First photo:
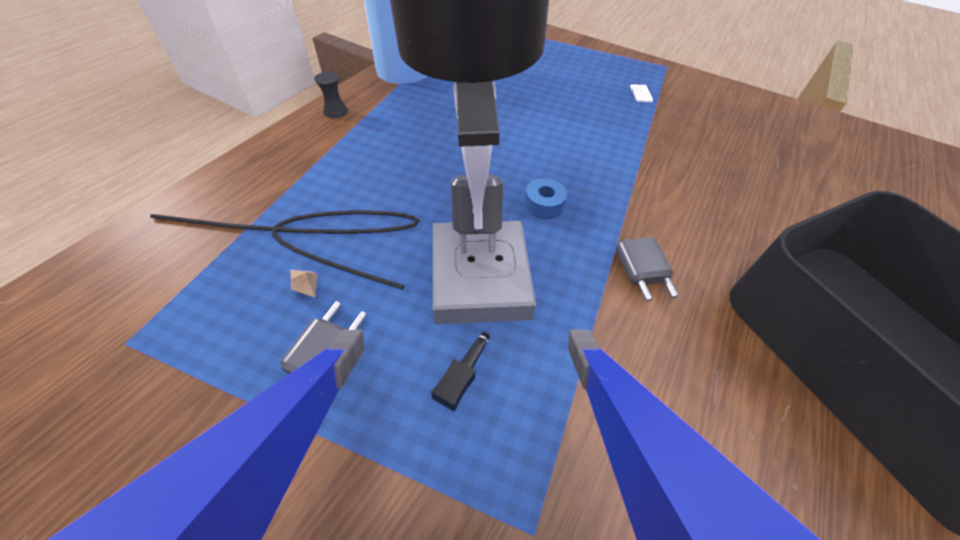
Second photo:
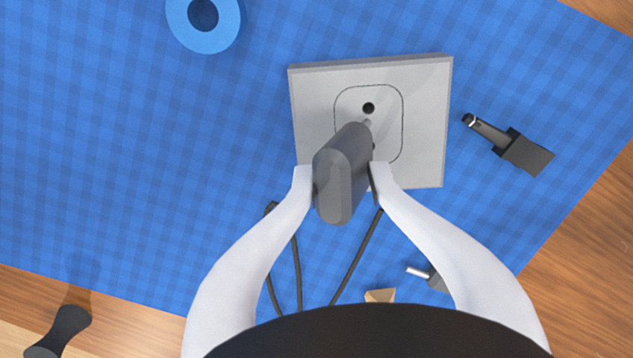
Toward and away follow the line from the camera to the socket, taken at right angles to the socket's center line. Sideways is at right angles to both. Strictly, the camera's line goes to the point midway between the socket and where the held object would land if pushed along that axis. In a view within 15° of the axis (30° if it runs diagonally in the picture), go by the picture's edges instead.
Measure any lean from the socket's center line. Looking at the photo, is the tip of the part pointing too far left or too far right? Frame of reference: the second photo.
It's pointing too far right.
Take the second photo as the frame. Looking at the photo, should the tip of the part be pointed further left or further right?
It should be pointed further left.
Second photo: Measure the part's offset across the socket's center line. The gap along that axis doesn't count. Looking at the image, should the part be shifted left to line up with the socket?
No
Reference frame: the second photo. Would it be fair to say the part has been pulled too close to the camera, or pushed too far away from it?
pushed
